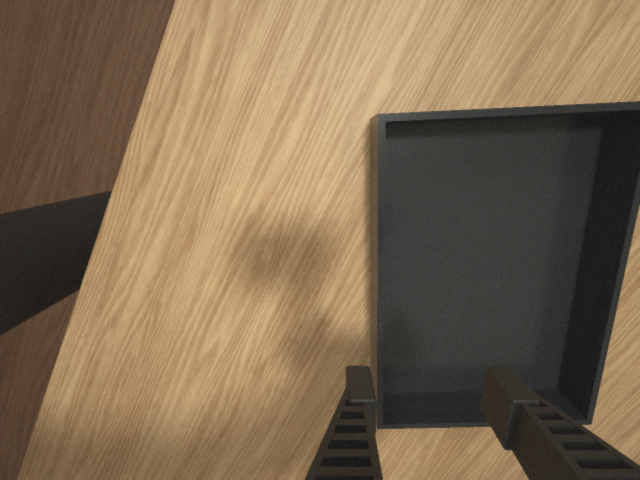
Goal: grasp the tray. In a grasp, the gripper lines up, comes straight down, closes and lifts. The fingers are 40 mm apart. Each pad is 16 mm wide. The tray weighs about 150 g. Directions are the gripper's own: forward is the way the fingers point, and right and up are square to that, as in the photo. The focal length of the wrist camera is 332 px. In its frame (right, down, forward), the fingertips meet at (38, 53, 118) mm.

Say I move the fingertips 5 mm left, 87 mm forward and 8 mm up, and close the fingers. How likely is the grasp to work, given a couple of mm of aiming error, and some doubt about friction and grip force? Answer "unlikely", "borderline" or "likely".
borderline

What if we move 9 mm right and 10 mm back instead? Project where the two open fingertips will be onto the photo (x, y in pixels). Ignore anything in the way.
(400, 410) and (524, 410)

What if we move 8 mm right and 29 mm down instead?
(389, 451) and (495, 452)

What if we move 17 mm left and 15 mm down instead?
(322, 421) and (431, 421)

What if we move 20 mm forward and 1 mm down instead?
(363, 356) and (460, 356)
